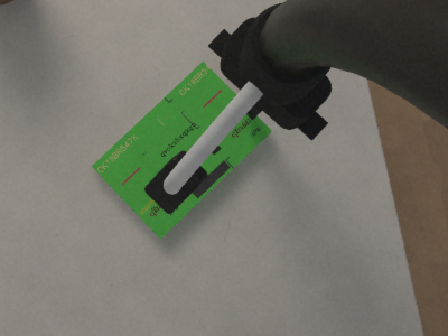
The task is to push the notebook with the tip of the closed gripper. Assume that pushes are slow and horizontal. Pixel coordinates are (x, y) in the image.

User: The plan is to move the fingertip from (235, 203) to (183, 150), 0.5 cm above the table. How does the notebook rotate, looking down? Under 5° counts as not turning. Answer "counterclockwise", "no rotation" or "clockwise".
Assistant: no rotation
